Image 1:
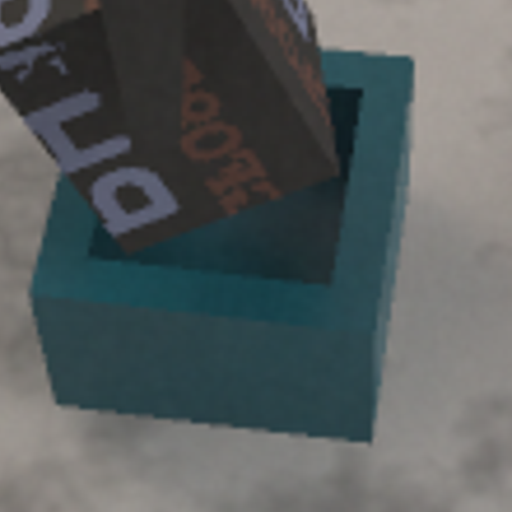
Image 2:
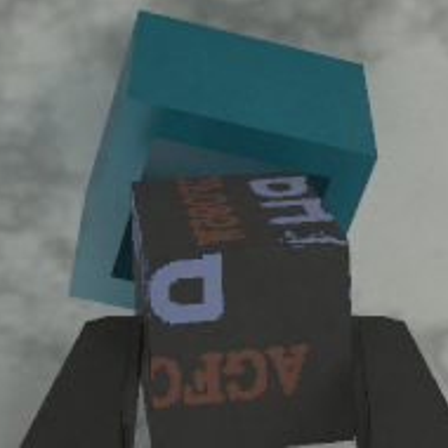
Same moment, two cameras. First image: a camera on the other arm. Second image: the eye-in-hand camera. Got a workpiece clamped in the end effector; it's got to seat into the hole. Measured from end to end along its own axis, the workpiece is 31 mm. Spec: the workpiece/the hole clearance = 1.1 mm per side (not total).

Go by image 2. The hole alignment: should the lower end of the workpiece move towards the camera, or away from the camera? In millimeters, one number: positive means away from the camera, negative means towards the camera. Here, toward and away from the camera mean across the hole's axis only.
0

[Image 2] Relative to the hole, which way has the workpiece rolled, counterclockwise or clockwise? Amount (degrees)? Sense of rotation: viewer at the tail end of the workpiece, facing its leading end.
Counterclockwise, 16°

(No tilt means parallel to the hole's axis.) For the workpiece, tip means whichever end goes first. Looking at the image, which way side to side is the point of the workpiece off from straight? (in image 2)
Left

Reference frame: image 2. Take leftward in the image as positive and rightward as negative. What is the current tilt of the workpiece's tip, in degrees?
8°

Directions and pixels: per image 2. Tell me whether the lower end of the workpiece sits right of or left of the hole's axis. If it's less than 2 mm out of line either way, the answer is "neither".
neither

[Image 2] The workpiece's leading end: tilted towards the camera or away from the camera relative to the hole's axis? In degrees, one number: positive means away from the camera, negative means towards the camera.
+22
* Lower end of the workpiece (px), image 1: (222, 132)
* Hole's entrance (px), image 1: (228, 171)
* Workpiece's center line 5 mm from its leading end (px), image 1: (202, 102)
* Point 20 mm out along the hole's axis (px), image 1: (219, 55)
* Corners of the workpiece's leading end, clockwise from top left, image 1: (117, 93), (314, 16), (339, 175), (127, 254)
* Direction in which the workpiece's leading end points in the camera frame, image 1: [0.35, 0.60, 0.72]
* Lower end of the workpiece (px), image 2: (218, 259)
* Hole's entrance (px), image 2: (218, 228)
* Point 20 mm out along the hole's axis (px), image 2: (216, 329)
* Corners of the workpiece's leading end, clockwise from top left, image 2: (130, 181), (299, 170), (304, 335), (136, 350)
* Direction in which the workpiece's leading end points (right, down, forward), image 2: [-0.15, -0.05, 0.99]
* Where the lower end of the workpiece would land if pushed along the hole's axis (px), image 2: (219, 226)
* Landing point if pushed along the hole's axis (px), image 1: (225, 170)

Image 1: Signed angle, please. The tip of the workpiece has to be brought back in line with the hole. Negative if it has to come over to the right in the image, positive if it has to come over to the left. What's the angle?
22°

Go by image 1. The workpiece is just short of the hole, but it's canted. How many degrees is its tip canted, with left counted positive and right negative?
-22°
